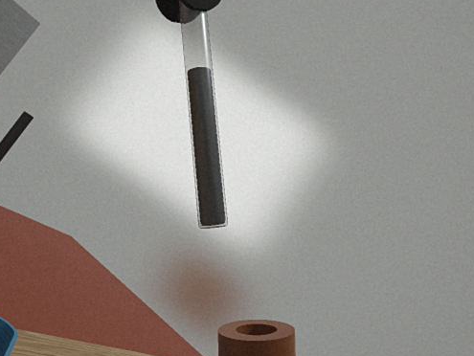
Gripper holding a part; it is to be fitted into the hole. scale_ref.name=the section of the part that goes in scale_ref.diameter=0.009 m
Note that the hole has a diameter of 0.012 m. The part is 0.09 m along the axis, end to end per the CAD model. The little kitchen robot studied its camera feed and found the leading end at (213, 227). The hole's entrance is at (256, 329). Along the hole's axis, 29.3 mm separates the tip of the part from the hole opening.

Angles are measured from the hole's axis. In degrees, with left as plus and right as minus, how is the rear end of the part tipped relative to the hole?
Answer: +5°
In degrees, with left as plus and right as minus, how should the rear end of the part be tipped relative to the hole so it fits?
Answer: -5°
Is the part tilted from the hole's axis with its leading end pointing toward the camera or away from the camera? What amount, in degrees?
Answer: 8° toward
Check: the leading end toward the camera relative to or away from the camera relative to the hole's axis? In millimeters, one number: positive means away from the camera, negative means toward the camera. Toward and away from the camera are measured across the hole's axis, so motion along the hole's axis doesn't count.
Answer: 2.4
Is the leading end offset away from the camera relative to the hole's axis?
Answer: yes
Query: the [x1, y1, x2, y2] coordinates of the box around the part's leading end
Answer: [200, 225, 226, 228]
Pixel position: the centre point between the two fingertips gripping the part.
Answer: (189, 16)
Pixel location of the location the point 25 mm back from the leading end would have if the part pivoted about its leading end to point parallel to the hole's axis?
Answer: (212, 144)
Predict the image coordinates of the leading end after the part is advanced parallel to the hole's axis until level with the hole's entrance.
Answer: (214, 327)
